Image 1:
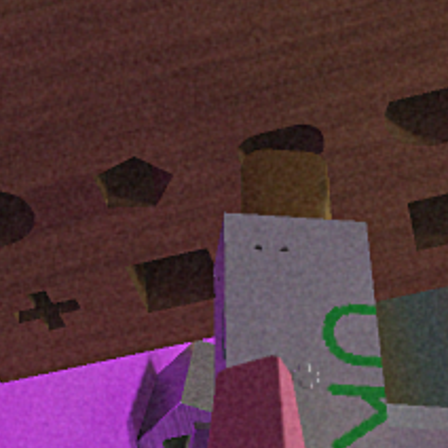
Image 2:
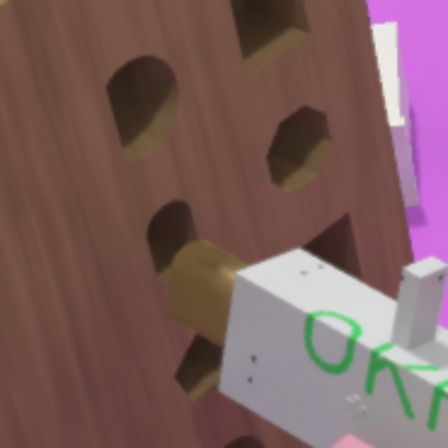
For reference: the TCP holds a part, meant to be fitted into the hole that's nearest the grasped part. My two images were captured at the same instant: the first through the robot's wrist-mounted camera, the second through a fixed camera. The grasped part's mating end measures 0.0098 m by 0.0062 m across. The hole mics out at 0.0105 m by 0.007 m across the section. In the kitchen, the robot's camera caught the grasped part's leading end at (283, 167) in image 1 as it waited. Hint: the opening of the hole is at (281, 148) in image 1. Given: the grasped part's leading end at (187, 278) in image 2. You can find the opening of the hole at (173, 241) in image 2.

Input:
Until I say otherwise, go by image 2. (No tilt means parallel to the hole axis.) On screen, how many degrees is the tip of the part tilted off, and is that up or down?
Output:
3.3°, up

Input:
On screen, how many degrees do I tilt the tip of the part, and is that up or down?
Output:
3.3°, down

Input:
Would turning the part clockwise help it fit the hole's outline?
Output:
No.

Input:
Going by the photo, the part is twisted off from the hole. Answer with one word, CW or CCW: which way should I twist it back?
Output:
CCW

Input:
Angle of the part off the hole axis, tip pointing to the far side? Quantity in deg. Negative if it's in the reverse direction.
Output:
-5.7

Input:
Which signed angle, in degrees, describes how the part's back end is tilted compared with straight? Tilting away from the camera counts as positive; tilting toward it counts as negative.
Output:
+5.7°

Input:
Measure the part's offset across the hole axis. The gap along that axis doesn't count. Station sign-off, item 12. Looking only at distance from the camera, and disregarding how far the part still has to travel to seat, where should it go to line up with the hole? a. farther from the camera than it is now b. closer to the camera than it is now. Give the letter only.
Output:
a

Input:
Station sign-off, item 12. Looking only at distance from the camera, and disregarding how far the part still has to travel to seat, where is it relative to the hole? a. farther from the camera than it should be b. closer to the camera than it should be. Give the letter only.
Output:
b

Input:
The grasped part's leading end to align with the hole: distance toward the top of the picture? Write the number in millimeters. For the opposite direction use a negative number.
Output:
3.1

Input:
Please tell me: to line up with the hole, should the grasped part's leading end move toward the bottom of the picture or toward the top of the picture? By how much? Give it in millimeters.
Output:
Up, 3.1 mm
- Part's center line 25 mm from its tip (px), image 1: (294, 357)
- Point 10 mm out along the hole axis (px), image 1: (294, 211)
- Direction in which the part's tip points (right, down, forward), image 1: [0.05, -0.75, 0.66]
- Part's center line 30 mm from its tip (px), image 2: (386, 392)
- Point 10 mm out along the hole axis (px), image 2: (233, 270)
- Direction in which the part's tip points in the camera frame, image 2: [-0.79, -0.43, 0.44]
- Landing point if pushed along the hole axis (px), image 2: (148, 259)
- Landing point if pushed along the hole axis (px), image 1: (274, 126)
